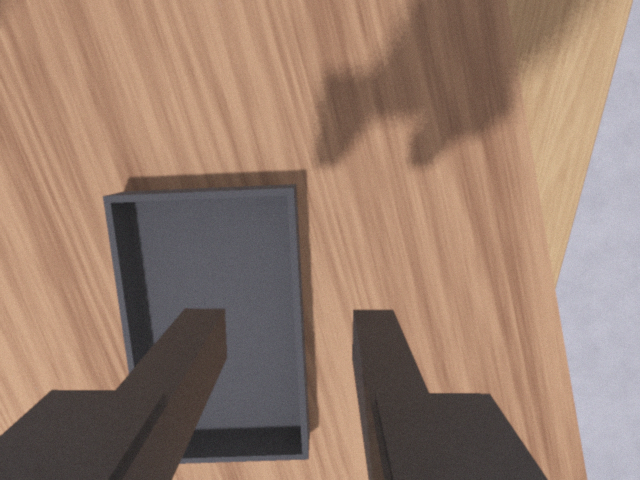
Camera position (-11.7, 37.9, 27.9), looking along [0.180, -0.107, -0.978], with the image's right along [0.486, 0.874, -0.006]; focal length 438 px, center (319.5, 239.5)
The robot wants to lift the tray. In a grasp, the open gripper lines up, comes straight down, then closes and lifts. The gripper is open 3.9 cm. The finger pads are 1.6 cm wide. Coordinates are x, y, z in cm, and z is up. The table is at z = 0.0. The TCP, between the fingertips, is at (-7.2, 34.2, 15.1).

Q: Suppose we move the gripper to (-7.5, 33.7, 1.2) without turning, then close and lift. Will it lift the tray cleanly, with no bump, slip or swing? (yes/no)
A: yes

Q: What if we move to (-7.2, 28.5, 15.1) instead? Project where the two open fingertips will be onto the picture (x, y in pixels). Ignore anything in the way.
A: (77, 411) and (197, 412)

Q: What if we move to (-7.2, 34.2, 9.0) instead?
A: (256, 274) and (343, 275)

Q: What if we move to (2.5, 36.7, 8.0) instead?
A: (399, 408) and (477, 409)

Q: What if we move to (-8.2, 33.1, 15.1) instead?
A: (181, 323) and (307, 324)

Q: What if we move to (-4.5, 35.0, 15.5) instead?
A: (292, 397) and (417, 398)

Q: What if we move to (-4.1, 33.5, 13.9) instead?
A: (262, 399) and (372, 400)

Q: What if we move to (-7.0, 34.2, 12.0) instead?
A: (248, 304) and (350, 305)
